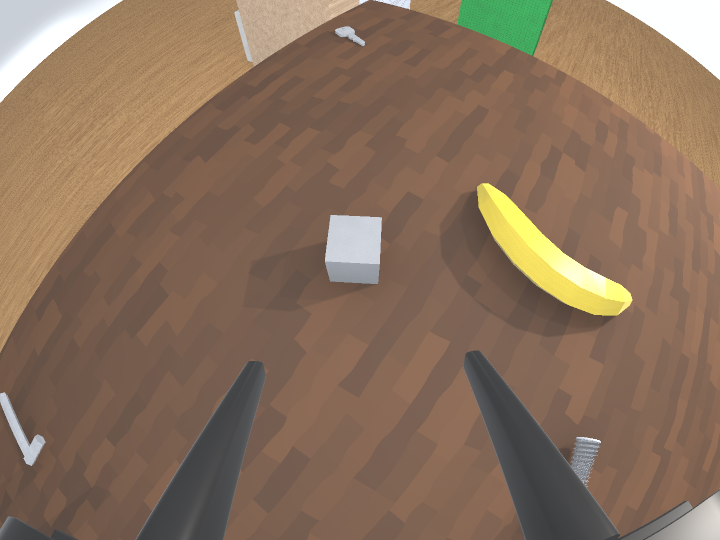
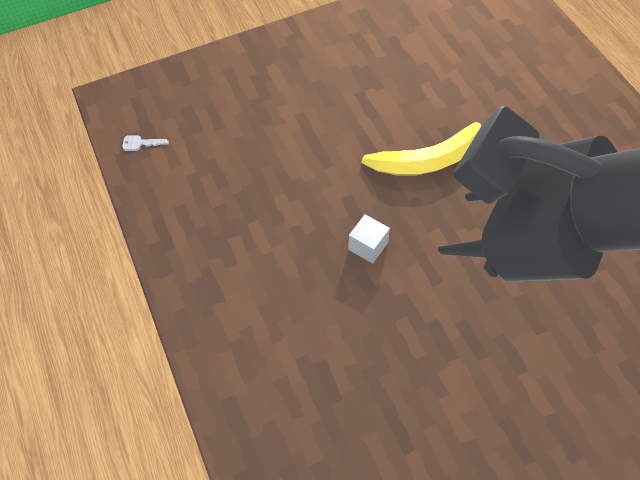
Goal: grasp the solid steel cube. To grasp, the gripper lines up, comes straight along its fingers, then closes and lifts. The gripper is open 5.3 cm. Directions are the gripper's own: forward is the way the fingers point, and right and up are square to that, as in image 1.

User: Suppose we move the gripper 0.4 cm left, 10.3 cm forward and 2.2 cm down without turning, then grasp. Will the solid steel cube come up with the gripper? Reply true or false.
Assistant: false

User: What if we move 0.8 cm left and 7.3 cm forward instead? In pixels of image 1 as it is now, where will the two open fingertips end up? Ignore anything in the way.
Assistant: (284, 269) and (400, 264)

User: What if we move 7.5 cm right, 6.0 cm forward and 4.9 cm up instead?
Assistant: (479, 156) and (584, 164)

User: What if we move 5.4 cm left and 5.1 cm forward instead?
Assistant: (175, 293) and (291, 289)

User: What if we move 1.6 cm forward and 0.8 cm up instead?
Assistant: (269, 313) and (450, 305)

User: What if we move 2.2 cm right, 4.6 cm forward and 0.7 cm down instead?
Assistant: (349, 308) and (481, 300)

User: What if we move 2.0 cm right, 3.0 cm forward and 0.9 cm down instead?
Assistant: (343, 333) and (489, 324)

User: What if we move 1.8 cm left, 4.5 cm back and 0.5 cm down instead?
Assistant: (143, 516) and (421, 539)

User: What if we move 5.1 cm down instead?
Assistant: (295, 477) and (443, 470)
